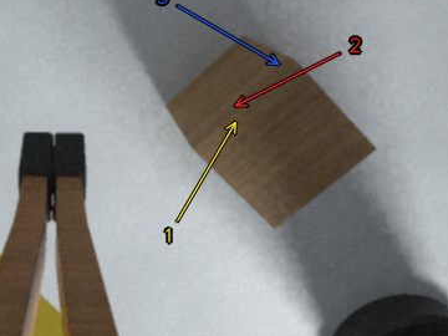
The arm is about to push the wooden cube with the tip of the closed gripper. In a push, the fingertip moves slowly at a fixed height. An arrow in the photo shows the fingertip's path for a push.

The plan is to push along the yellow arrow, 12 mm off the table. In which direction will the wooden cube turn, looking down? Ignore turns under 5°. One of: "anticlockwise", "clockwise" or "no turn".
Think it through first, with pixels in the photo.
The push goes from (177, 221) to (235, 122).
In the photo, it goes mostly up.
The center of mass is at (257, 124). Projected to the push's height, it's at (244, 112).
The push's line passes through the center of mass.
Pushing up, through the center of mass, slides it with almost no turn.
Answer: no turn
